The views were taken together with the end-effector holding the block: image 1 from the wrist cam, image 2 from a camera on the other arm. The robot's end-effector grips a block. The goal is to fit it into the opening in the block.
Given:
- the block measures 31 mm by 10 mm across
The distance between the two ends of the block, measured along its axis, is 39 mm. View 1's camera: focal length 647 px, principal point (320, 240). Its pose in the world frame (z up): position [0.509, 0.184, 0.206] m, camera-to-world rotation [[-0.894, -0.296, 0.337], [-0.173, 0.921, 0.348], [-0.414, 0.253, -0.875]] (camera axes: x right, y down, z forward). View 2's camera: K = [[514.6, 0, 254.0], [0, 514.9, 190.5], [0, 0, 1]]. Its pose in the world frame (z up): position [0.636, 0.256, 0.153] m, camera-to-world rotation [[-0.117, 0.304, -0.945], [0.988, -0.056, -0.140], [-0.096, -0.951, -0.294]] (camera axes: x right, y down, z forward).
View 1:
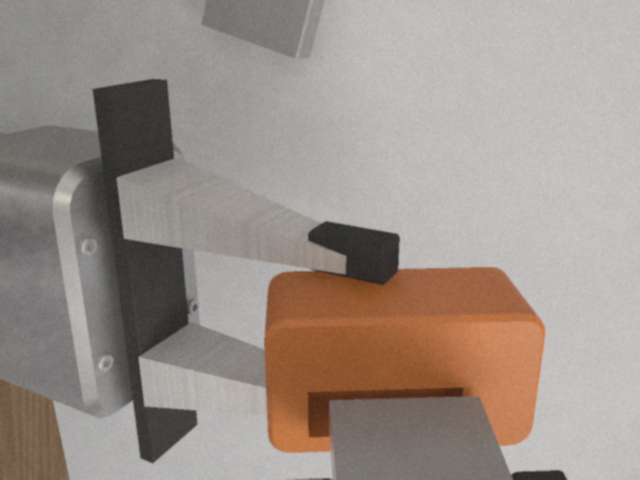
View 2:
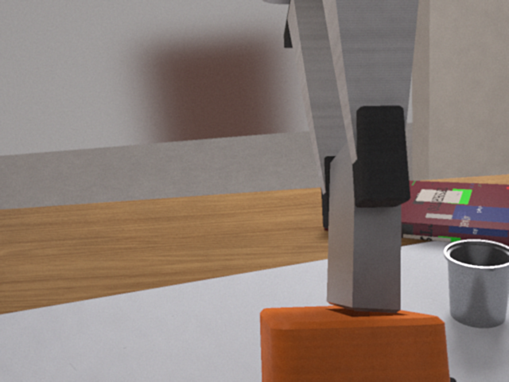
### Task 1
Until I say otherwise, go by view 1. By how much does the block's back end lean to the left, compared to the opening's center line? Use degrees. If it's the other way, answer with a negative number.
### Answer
1
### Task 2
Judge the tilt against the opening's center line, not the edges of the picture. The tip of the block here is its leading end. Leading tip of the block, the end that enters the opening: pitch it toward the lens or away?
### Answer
Away
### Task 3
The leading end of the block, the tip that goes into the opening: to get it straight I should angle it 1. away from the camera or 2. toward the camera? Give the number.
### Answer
1
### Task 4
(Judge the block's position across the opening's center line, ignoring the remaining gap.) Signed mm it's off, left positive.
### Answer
-4 mm
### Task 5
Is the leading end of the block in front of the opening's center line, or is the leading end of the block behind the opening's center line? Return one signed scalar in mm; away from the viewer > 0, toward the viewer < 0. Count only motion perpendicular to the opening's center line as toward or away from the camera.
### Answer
1
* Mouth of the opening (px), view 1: (385, 412)
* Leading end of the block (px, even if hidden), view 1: (403, 414)
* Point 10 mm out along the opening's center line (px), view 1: (392, 443)
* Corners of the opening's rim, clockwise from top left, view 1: (307, 392), (463, 387), (459, 432), (308, 437)
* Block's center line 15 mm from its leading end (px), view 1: (415, 468)
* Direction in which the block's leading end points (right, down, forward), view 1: [-0.04, -0.44, 0.90]
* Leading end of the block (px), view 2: (358, 308)
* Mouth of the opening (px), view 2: (361, 311)
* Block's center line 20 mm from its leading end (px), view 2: (360, 222)
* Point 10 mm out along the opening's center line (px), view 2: (358, 266)
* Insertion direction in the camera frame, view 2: [0.03, 0.98, -0.17]
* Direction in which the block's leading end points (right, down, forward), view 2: [-0.05, 0.98, -0.17]
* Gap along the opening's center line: 1 mm
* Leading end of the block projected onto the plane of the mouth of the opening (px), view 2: (359, 310)
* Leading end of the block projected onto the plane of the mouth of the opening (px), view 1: (402, 413)
